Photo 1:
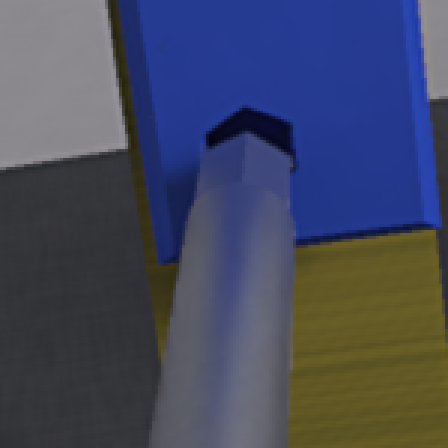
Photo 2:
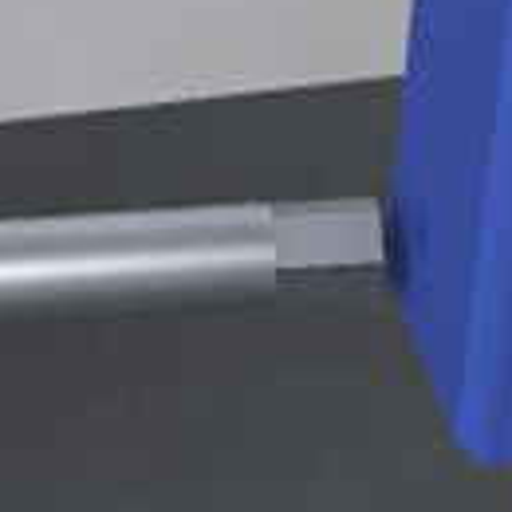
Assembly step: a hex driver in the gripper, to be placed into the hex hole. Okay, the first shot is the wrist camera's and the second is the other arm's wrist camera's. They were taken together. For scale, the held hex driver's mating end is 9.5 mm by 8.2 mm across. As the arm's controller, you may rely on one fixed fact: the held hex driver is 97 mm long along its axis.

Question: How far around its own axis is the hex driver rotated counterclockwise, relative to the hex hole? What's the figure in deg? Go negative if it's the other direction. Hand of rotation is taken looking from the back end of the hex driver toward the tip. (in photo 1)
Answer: -8
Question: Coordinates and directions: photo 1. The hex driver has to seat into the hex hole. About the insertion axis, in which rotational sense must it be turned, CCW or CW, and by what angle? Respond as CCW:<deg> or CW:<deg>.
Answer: CCW:8
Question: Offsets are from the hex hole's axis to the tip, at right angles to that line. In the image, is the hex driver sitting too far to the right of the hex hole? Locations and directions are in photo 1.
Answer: No
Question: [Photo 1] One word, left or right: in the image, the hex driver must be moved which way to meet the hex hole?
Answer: right
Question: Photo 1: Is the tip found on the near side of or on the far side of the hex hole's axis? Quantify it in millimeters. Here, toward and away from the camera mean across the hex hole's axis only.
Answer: 0.9 mm to the far side
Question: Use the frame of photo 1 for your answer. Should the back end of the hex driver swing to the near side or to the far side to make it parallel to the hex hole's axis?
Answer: near side
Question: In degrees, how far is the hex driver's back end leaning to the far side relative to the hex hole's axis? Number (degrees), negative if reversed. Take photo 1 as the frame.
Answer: 4
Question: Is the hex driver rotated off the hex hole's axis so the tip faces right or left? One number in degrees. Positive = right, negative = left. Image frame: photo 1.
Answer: 8
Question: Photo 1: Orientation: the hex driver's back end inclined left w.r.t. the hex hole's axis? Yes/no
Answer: yes
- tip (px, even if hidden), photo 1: [246, 174]
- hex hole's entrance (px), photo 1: [251, 152]
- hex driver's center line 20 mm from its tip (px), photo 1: [234, 295]
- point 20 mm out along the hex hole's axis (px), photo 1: [269, 247]
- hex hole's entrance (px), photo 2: [417, 241]
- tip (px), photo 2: [384, 247]
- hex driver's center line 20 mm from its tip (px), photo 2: [160, 262]
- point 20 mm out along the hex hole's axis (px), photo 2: [196, 260]
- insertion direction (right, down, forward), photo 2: [0.99, -0.09, 0.15]
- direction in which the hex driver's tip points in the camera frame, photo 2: [1.00, -0.07, -0.01]
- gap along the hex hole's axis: 2.8 mm
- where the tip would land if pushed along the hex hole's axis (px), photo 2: [414, 245]
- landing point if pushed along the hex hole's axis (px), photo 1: [244, 162]
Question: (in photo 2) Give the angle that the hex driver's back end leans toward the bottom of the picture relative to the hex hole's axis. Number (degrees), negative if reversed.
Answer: -1
